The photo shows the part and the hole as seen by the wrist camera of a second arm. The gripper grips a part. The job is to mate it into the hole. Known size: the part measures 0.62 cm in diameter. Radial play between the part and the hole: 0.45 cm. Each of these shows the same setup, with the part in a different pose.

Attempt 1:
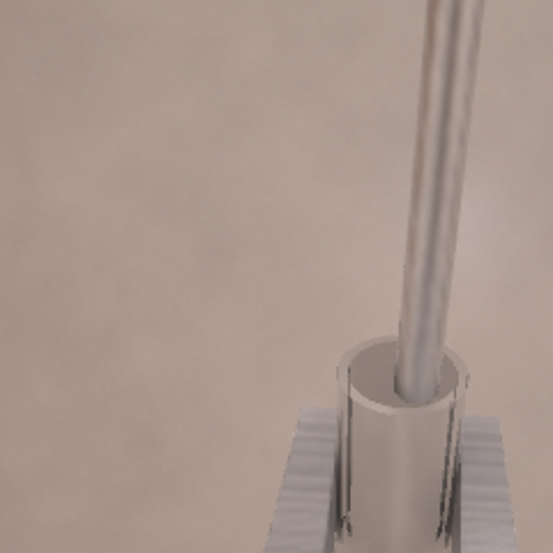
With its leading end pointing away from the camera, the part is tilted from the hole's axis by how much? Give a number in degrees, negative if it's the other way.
-2.0
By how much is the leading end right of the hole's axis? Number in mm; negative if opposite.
2
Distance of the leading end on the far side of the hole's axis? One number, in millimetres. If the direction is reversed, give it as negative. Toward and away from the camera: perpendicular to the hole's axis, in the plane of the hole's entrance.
-4
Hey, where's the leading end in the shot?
[416, 389]
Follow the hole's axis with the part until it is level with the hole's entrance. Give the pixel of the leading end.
[416, 391]
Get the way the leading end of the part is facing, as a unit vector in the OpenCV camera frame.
[-0.10, 0.79, 0.60]

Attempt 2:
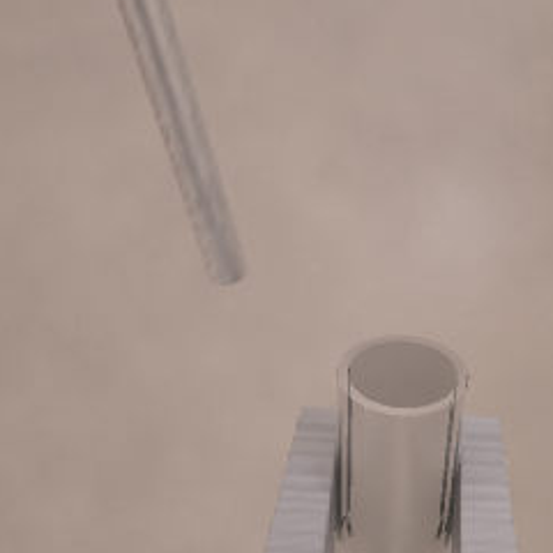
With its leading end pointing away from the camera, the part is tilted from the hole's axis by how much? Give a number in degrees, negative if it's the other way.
2.3
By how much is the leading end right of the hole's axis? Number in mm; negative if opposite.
-25
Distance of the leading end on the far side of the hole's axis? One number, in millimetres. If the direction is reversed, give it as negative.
24
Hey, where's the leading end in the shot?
[228, 273]
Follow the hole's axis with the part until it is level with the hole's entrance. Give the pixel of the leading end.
[229, 282]
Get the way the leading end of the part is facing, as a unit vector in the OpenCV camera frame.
[0.11, 0.73, 0.68]

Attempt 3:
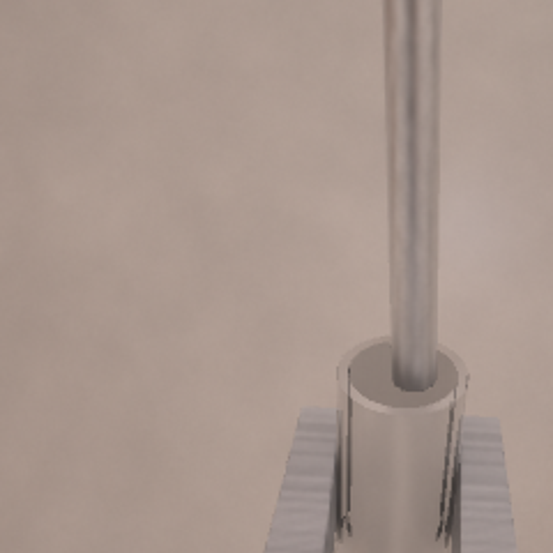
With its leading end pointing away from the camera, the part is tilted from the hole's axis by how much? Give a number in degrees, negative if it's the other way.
4.1
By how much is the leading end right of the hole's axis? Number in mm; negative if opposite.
2
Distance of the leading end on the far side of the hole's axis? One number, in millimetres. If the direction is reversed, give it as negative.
-1
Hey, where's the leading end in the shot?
[414, 377]
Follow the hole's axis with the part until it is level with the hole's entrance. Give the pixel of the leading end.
[414, 379]
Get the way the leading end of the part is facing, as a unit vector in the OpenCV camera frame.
[-0.01, 0.73, 0.69]

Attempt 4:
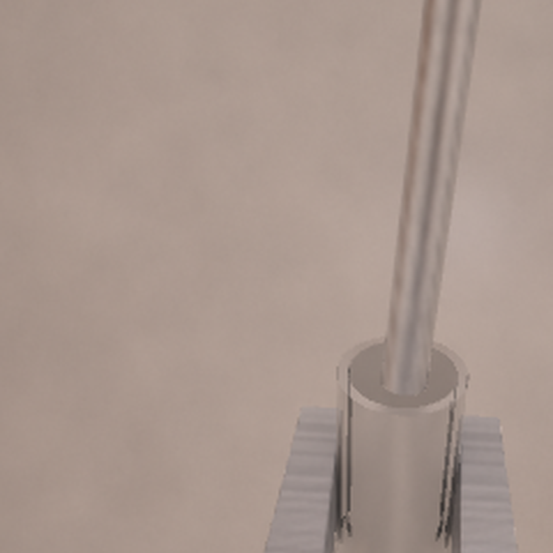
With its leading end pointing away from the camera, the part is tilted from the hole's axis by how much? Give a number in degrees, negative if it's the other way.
-4.2
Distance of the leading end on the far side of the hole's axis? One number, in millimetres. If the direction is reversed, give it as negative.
-5
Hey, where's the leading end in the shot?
[404, 382]
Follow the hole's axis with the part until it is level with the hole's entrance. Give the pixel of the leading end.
[403, 397]
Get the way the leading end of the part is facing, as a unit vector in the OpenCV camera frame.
[-0.13, 0.81, 0.57]

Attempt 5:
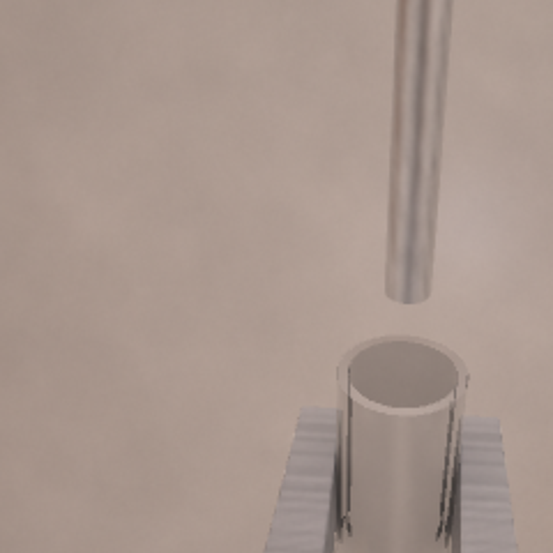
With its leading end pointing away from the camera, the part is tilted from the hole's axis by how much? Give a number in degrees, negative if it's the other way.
0.0
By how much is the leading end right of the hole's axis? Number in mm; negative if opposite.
0
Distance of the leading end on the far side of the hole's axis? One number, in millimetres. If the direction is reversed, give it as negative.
0
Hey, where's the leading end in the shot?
[407, 290]
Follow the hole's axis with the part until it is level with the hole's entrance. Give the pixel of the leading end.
[403, 373]
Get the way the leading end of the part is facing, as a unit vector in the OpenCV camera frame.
[-0.07, 0.77, 0.63]

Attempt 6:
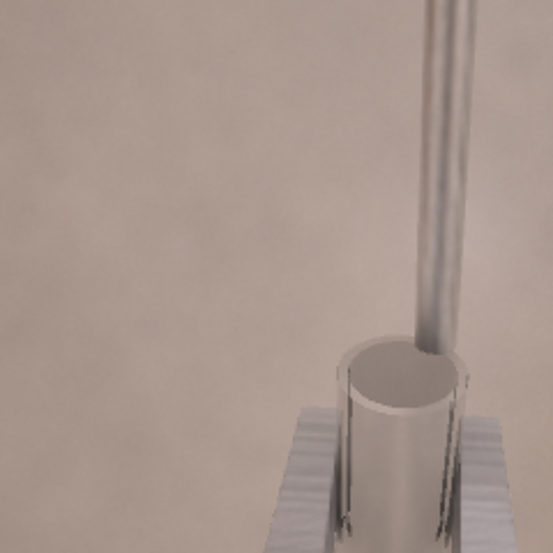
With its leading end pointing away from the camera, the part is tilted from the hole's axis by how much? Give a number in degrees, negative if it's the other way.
-1.1
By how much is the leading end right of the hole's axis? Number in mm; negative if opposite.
4
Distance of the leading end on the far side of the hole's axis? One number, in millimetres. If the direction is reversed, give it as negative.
6
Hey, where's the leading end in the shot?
[435, 342]
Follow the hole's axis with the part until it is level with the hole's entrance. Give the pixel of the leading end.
[435, 348]
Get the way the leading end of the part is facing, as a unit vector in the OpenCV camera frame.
[-0.04, 0.78, 0.62]

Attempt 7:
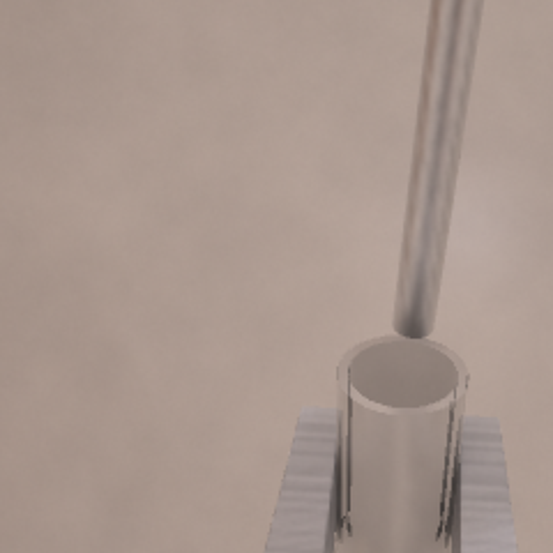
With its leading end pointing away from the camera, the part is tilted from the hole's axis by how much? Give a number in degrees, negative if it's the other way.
2.9
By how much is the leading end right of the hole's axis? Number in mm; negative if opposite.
1
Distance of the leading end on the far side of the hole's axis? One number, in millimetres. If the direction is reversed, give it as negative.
9
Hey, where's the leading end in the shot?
[413, 325]
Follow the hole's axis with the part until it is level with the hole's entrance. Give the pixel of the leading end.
[412, 335]
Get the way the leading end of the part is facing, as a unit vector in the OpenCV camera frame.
[-0.13, 0.73, 0.67]

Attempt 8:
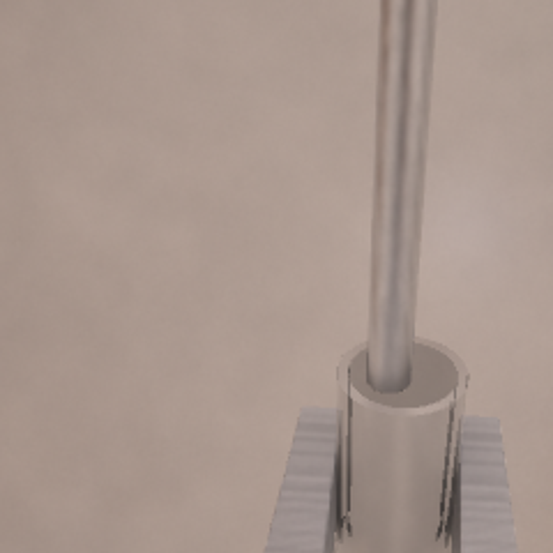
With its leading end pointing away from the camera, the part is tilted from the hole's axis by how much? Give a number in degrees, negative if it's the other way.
-0.1
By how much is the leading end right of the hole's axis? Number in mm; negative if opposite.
-2
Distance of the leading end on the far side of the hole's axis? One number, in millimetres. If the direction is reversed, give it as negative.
-2
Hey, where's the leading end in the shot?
[388, 379]
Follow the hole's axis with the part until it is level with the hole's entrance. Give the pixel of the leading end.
[388, 382]
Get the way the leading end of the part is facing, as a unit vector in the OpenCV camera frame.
[-0.08, 0.77, 0.63]
